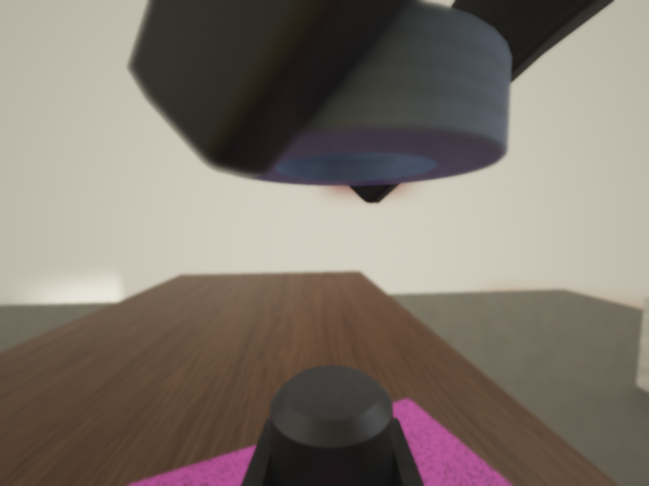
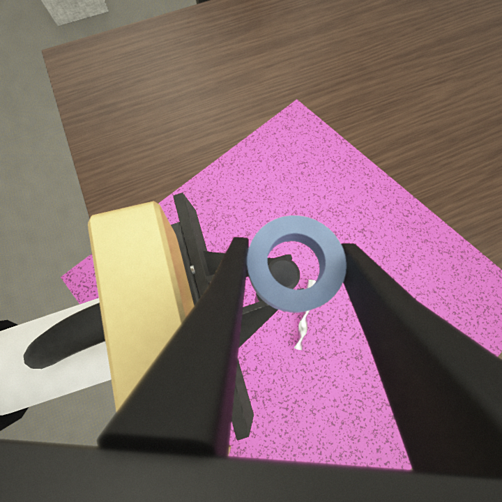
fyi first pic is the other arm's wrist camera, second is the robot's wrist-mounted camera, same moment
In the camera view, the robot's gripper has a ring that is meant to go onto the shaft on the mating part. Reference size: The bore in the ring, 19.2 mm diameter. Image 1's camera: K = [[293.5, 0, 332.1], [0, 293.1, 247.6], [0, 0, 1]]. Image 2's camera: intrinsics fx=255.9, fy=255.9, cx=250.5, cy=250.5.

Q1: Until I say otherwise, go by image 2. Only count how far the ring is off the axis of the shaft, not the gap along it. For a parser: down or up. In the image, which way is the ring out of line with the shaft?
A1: down
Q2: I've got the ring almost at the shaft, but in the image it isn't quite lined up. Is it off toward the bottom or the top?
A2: bottom
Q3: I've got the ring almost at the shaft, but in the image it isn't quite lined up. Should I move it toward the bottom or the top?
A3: top
